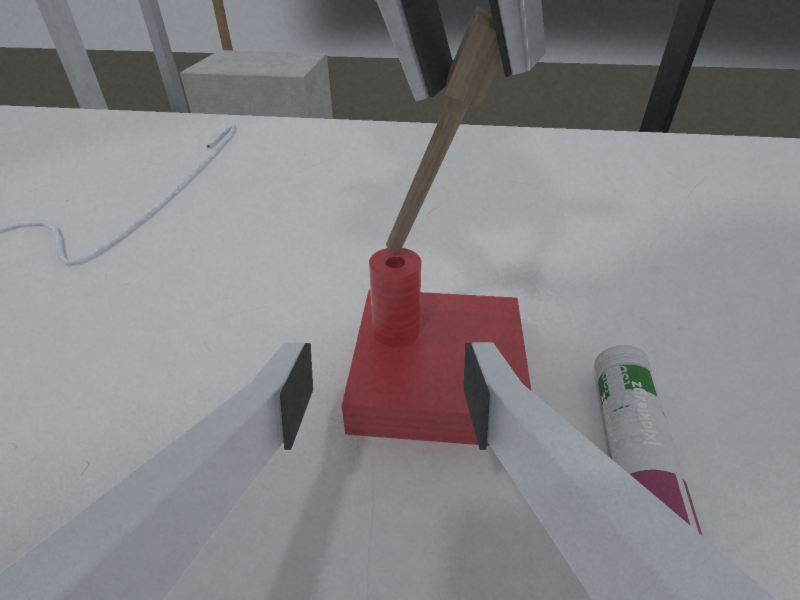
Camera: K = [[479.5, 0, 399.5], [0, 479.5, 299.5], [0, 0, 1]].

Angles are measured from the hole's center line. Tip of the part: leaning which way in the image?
Left

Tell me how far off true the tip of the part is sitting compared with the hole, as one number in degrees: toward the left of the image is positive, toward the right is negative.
19°

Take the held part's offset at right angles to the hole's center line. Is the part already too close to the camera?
No

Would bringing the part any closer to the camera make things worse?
No

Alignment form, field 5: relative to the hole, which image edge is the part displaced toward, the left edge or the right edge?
Left edge

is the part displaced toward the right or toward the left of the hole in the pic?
toward the left

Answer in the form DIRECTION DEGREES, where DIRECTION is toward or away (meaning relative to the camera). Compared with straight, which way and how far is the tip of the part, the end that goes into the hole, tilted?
away 11

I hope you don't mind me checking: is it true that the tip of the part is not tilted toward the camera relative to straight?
Yes
